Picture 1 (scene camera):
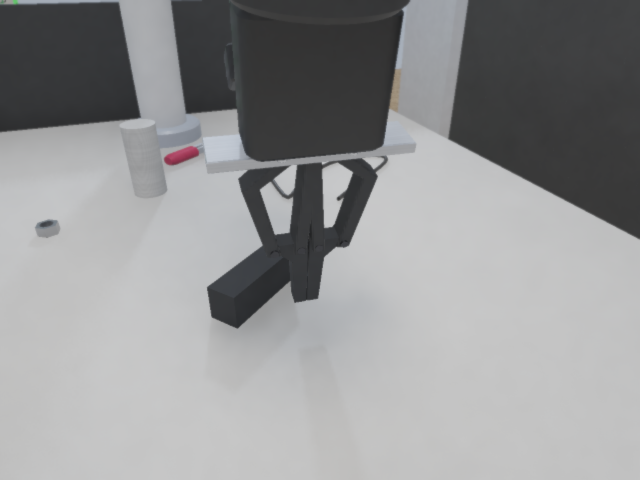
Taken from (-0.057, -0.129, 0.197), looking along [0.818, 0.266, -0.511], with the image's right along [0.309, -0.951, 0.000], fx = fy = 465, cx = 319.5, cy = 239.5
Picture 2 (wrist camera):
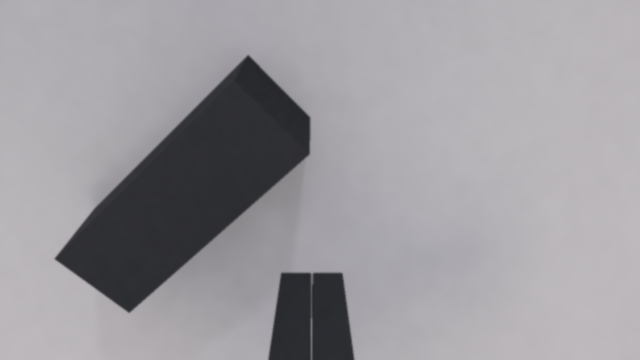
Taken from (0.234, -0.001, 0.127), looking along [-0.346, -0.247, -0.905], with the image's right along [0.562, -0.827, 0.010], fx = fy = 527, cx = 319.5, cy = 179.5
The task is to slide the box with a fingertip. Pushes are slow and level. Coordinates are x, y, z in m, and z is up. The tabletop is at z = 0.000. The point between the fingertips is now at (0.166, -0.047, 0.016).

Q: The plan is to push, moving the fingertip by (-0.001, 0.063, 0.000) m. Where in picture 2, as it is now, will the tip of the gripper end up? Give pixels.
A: (77, 163)

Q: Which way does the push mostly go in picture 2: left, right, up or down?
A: left

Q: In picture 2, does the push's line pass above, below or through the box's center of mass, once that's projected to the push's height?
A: Below it

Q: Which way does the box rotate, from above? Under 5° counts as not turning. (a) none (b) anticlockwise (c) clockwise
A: c

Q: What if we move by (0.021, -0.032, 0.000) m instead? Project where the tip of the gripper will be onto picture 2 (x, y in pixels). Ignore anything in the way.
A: (460, 285)

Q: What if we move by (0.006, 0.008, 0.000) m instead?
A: (300, 255)

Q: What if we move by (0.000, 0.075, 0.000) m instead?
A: (29, 131)

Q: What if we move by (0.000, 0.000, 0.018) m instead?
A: (311, 335)

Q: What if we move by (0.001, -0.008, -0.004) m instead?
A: (339, 289)
